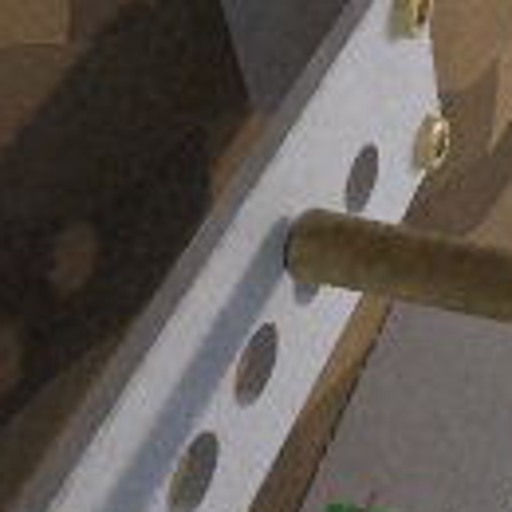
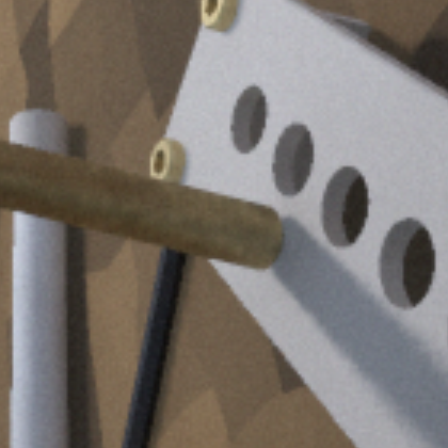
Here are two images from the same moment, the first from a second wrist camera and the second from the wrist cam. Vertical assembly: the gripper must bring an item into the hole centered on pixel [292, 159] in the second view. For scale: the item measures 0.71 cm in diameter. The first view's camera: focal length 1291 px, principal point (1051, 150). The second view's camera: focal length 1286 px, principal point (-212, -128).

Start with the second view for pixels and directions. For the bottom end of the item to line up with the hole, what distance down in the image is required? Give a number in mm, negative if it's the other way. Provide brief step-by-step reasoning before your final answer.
Leading end at (269, 239), hole at (292, 159)
Gap along the axis ≈ 1.1 mm
Pushed straight in, it lands at (279, 241)
Its miss has a component of 83.1 px down in the image
Scale that way ≈ 9.17 px/mm
Offset = 83.1 / 9.17 = 9.1 mm
Answer: -9.1
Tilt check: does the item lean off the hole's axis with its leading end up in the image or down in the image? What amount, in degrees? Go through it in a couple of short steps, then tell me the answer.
Leading end at (269, 239)
30 mm back along its center line: (14, 176)
If it were straight, that would be at (11, 181)
The difference has a component of 5.4 px up in the image
At about 9.47 px/mm, that's 5.4 / 9.47 = 0.6 mm
Its back end leans asin(0.6 / 30) = 1° that way, so its leading end points down in the image
Answer: down, 1°
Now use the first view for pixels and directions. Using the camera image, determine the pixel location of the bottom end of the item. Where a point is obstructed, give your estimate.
(297, 241)
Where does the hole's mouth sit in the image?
(312, 267)
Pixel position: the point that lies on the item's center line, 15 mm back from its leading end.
(458, 275)
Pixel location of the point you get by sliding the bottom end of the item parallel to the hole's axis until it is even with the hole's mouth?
(284, 238)
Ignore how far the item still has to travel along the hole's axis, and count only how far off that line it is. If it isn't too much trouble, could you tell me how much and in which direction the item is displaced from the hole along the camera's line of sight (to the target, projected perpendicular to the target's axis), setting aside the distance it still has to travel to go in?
8.8 mm toward the camera
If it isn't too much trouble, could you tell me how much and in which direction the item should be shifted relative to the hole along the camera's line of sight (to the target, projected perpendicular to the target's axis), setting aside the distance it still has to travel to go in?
8.8 mm away from the camera
